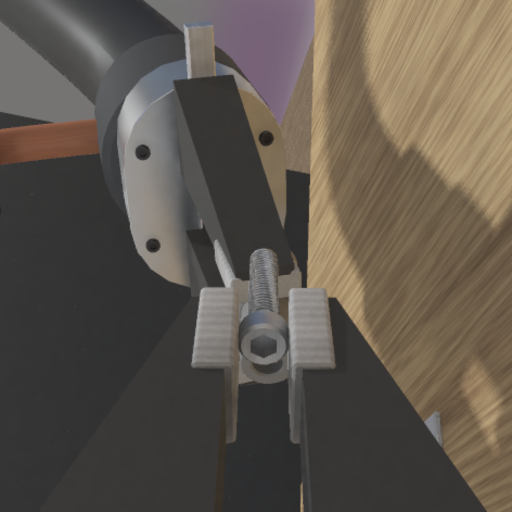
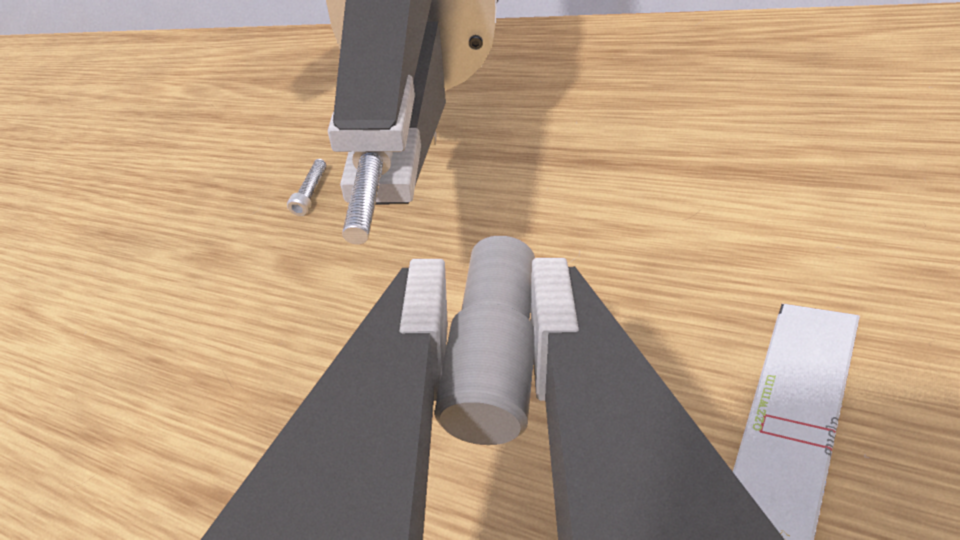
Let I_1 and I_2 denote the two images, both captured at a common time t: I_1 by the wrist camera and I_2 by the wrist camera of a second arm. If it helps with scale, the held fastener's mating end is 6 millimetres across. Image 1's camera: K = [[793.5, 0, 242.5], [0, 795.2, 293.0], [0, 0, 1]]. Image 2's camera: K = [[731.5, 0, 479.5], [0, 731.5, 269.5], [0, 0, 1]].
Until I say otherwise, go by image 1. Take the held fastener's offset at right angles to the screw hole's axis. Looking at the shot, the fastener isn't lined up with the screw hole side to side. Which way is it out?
Left

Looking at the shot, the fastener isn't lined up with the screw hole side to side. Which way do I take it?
Right

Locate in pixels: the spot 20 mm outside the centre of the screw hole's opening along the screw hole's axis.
x=268, y=427

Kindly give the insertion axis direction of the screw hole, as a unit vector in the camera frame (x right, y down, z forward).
[0.02, -0.62, 0.78]

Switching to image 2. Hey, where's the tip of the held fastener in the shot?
x=355, y=235

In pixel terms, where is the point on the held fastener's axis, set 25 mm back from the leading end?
x=371, y=162

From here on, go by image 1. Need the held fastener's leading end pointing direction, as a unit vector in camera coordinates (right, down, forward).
[0.02, -0.55, 0.83]

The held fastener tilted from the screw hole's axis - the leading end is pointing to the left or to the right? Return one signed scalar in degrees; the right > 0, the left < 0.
0.0

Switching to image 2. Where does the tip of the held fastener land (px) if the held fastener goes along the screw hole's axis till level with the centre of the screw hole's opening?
x=352, y=244

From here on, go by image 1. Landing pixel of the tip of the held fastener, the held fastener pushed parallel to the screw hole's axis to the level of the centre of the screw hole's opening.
x=263, y=252

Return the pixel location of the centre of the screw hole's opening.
x=267, y=364

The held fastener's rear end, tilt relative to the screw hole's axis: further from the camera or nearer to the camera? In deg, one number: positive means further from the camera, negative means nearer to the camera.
-4.8

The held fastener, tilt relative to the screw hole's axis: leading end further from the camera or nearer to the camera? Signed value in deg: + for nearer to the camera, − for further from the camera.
-4.8

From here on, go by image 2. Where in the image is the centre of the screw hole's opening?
x=503, y=257

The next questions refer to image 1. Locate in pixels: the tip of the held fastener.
x=263, y=259

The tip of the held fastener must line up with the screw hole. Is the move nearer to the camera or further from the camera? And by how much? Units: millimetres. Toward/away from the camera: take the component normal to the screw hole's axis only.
Further, 32.9 mm

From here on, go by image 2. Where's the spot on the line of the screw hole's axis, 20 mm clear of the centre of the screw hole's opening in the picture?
x=512, y=194
